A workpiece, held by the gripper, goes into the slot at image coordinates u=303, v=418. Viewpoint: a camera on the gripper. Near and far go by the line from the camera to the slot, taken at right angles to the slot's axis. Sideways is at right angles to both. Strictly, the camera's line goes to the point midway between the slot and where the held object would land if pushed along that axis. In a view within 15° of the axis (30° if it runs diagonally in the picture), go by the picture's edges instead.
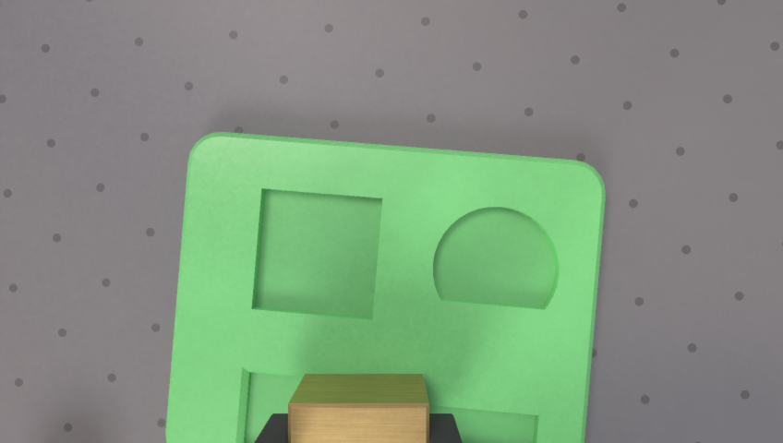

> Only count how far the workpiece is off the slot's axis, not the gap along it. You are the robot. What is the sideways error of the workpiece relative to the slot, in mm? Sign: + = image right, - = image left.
+16.7 mm

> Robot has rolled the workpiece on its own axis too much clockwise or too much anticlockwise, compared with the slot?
anticlockwise

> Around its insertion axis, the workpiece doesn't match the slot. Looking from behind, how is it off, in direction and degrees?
Counter-clockwise by 4.8°

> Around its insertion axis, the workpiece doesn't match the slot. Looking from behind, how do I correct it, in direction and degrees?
Clockwise by 4.8°

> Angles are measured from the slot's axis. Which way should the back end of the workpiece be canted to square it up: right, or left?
It should be canted left.

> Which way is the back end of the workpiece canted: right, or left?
It's canted right.

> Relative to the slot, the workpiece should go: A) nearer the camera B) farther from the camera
B
